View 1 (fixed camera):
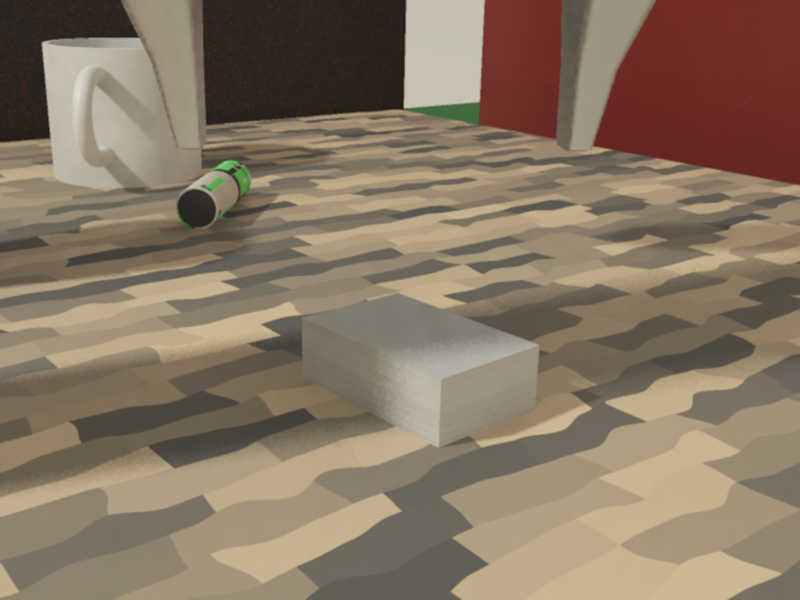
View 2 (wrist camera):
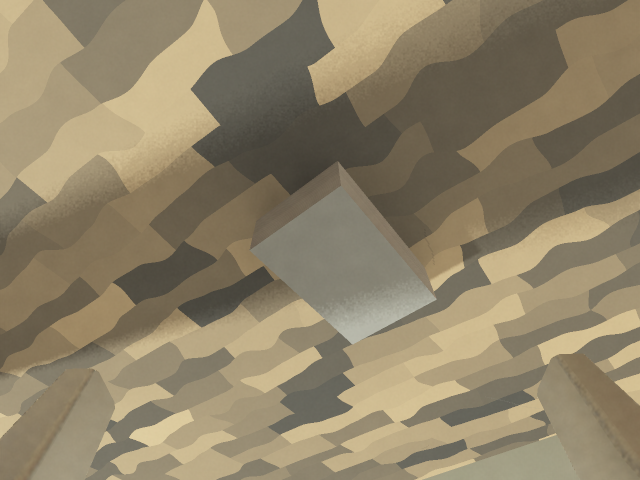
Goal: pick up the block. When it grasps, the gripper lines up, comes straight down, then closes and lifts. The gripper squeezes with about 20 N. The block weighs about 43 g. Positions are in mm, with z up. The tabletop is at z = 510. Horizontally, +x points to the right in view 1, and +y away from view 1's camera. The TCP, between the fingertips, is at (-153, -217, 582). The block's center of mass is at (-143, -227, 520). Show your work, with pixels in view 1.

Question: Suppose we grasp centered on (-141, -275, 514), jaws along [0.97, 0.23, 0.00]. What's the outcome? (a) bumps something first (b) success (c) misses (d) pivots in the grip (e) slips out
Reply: Open fingertips: (217, 476) and (612, 440)
Their height above the table: 4 mm
Way in: clear.
Between the pads: nothing. They close 3 mm to the side of it.
Answer: c
